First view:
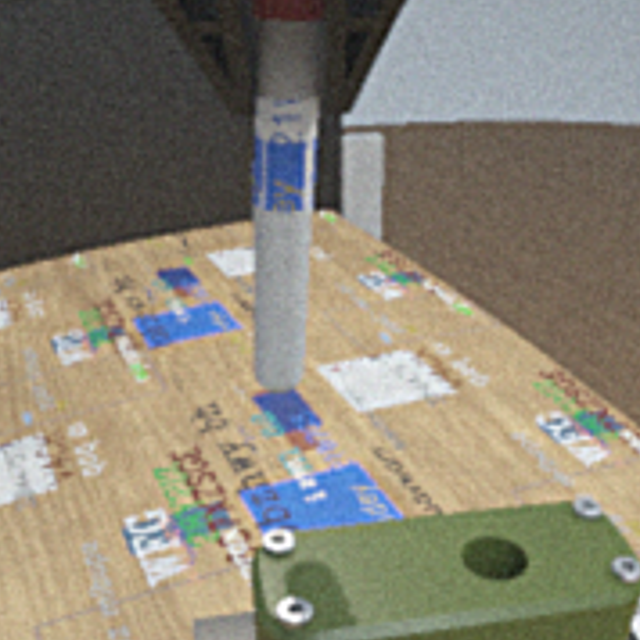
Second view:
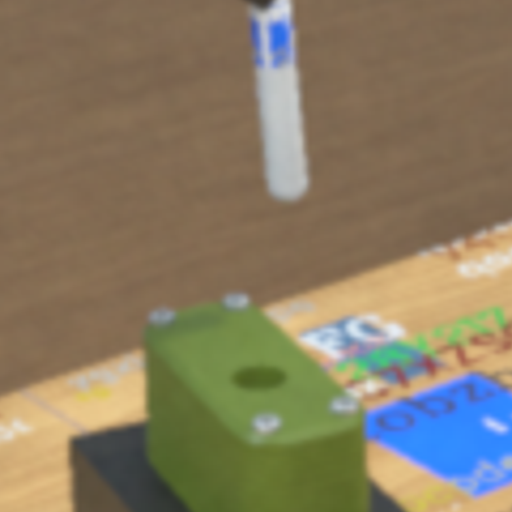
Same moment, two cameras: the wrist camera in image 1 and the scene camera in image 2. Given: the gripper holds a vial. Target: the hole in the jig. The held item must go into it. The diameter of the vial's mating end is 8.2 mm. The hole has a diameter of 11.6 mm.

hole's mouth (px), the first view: [494, 558]
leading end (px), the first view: [278, 389]
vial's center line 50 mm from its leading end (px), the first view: [287, 89]
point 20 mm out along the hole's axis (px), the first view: [511, 460]
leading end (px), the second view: [289, 199]
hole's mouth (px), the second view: [259, 378]
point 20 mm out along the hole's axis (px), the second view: [255, 288]
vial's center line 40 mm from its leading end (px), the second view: [271, 29]
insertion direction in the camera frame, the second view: [0.02, 0.95, 0.32]
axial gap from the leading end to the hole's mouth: 23 mm
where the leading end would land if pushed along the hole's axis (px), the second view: [292, 299]
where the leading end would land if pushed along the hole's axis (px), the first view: [283, 502]
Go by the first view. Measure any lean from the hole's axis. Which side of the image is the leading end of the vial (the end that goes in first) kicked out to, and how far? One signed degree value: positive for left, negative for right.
3.7°
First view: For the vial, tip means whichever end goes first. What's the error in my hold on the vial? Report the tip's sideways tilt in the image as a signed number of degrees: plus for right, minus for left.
-3.7°
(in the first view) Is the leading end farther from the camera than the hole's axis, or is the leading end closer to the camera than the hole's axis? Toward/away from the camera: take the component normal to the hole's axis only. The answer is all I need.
farther
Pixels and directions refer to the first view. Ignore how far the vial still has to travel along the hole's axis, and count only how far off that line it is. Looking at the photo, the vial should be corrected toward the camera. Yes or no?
Yes
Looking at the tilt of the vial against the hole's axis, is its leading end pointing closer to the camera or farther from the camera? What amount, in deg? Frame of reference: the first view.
farther, 4.0°
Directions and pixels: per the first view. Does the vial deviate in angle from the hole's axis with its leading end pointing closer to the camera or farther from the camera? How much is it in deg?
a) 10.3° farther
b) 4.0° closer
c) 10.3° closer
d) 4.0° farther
d
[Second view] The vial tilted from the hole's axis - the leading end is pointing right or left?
right
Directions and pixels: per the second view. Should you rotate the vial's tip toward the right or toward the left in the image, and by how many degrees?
Toward the left, 3.5°
